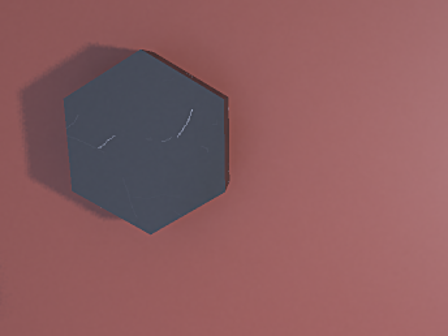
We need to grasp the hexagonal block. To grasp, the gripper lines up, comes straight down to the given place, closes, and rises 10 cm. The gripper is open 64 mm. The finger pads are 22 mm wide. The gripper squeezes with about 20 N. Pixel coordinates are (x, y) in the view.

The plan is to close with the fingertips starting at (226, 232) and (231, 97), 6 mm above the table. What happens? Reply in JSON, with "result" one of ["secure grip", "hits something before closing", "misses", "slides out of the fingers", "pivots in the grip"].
{"result": "hits something before closing"}
